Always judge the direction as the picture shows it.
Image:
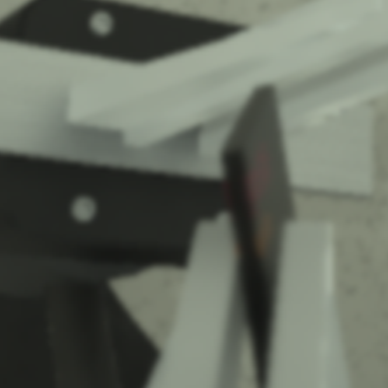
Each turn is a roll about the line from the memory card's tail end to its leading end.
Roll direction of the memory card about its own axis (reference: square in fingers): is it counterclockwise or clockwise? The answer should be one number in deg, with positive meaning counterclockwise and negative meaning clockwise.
9
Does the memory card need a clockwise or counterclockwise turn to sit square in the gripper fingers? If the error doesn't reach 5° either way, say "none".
Clockwise
